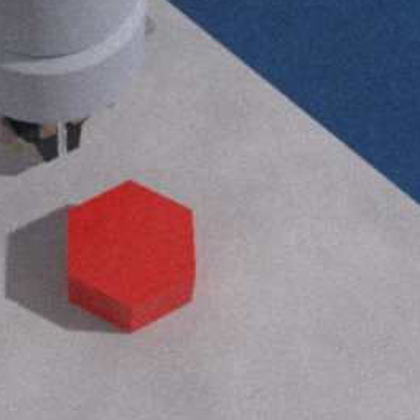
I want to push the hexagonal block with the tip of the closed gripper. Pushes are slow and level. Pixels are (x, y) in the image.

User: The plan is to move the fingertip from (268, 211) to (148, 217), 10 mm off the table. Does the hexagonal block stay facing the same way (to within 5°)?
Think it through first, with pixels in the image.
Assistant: In the image, it goes mostly left.
The center of mass is at (130, 256).
The push's line passes above the center of mass.
Pushing left, above the center of mass, turns it counterclockwise.
Answer: No.
